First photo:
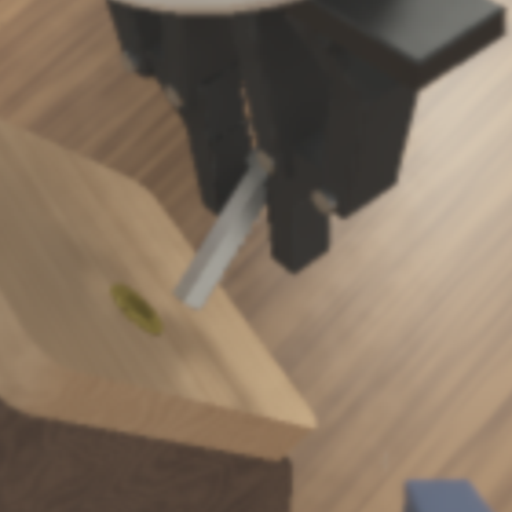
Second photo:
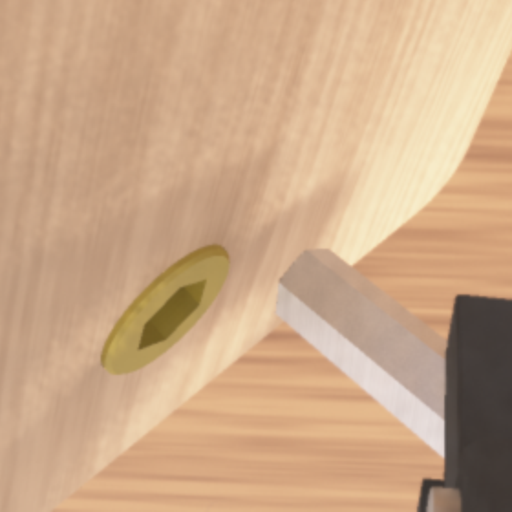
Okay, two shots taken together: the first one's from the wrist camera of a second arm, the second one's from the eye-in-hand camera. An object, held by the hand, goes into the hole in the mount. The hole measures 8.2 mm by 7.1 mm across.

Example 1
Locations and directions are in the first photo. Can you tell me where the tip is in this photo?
[186, 302]

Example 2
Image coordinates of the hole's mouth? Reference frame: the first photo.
[138, 306]

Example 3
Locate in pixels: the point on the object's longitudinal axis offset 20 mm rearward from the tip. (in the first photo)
[237, 221]

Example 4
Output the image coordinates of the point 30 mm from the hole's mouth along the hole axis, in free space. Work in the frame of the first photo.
[240, 203]

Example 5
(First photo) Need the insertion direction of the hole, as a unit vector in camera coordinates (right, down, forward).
[-0.67, 0.67, 0.30]

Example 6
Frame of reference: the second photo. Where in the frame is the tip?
[299, 277]

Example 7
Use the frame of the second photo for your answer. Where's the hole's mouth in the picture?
[173, 314]

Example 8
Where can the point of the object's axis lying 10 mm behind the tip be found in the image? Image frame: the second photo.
[371, 336]

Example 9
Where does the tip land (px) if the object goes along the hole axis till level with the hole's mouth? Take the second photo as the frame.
[268, 245]

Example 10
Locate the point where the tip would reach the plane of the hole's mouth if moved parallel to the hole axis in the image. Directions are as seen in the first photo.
[171, 317]

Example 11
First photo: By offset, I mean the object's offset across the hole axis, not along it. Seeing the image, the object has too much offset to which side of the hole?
The right

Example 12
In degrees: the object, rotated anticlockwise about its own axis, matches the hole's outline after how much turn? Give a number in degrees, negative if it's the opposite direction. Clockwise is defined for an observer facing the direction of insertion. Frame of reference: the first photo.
2

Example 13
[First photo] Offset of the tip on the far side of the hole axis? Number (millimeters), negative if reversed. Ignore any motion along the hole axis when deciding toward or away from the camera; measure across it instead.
10

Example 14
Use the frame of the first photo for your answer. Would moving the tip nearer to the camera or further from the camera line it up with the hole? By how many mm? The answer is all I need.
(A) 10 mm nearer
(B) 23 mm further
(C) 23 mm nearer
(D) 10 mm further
A
